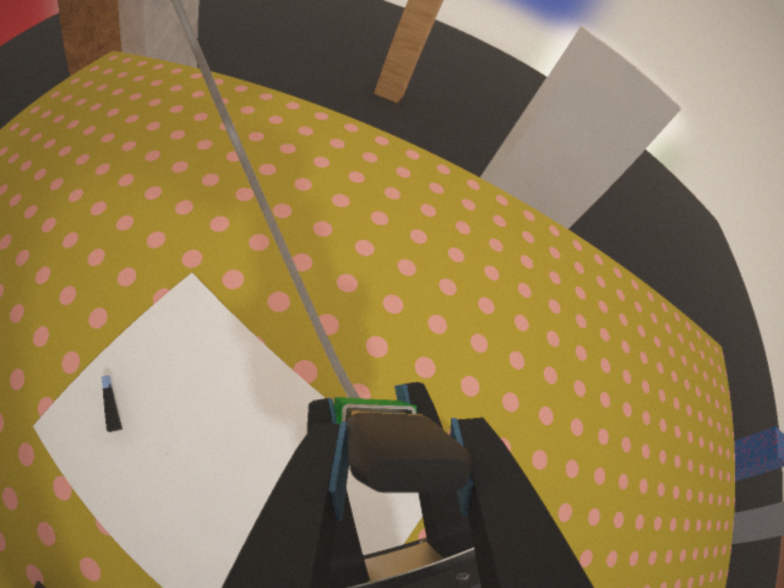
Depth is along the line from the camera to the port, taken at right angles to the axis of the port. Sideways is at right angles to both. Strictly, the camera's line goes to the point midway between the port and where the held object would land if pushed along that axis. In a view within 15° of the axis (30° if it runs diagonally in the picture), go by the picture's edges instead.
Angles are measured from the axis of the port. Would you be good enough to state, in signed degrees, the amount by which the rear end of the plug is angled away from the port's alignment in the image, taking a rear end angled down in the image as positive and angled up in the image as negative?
+7°
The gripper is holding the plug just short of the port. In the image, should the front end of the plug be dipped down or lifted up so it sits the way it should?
down
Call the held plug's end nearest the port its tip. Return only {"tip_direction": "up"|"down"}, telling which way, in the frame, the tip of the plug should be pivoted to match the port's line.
{"tip_direction": "down"}
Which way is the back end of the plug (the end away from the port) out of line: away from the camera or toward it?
Toward it
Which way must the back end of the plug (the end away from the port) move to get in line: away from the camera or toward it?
Away from the camera
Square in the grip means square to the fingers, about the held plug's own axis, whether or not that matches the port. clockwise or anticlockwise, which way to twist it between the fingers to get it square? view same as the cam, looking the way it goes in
anticlockwise
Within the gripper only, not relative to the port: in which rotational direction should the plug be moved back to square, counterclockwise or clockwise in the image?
Counterclockwise
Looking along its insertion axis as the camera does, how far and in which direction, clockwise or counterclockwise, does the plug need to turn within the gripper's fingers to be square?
It needs to turn 7° counterclockwise in the fingers.
